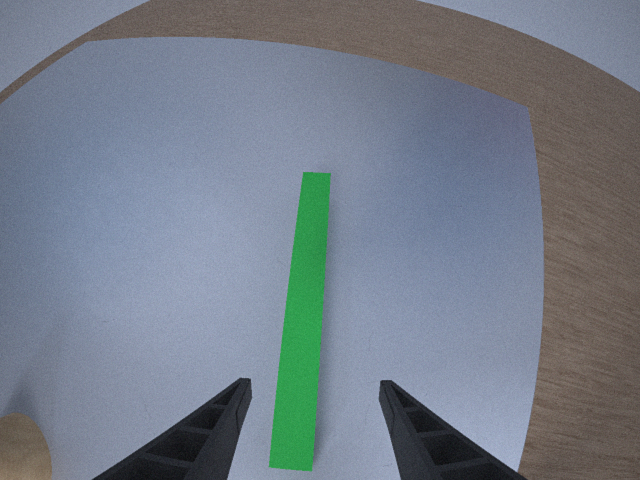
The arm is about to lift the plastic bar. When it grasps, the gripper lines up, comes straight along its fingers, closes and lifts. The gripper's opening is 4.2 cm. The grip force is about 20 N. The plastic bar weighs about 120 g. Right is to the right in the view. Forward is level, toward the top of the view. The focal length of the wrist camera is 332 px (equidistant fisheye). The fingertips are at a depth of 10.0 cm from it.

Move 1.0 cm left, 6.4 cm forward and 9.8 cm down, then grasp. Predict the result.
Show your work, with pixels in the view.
Open fingertips: [269, 319] and [332, 320]
Their height above the table: 0.9 cm
Way in: clear.
The fingers overlap it by 2.6 cm from their tips.
Width at the pads: 2.4 cm
Once gripped, the pads press on it head-on.
Weight: about 120 g
Center of mass: [306, 299]
The pads can hold that.
Answer: It's held firmly, and lifts cleanly.
